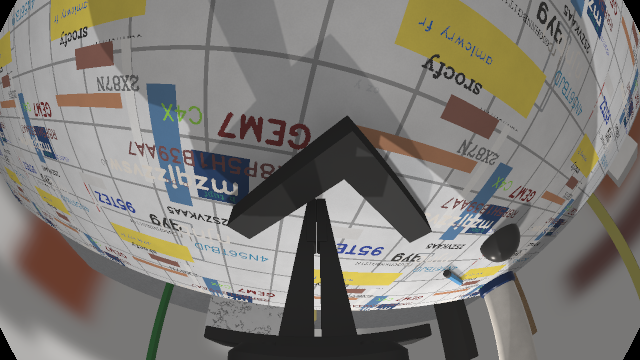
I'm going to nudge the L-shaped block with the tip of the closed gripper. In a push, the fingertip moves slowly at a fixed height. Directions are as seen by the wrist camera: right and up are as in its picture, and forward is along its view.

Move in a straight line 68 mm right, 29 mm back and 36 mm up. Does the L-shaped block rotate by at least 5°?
No
